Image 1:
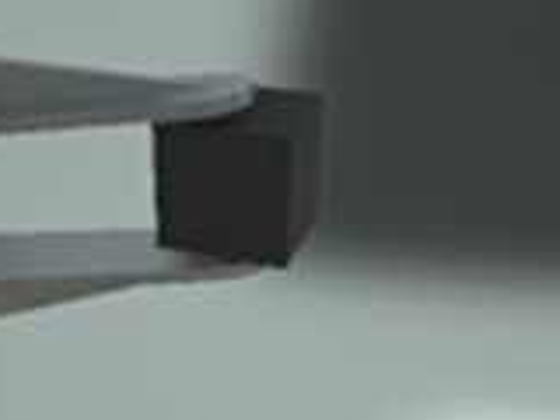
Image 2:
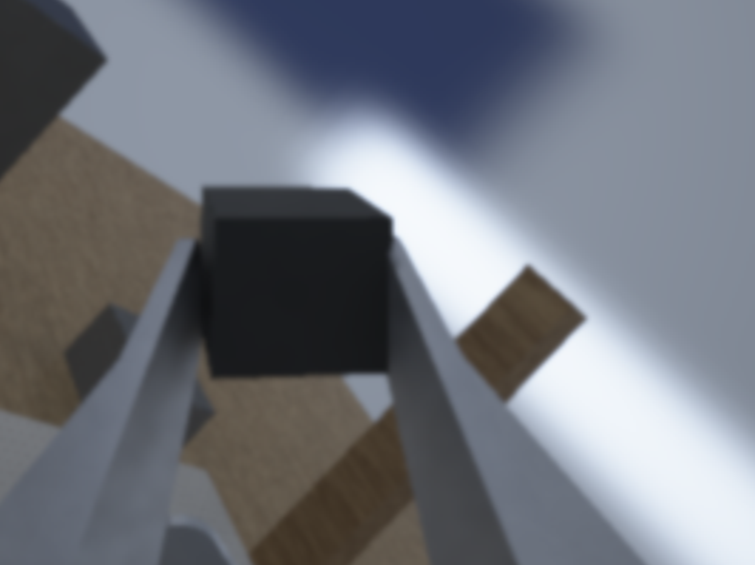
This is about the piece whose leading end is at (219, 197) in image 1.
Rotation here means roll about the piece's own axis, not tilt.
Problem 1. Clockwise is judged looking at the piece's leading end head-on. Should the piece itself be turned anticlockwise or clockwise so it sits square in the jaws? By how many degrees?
anticlockwise, 10°

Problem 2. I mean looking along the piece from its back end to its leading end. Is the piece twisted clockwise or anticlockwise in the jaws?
anticlockwise
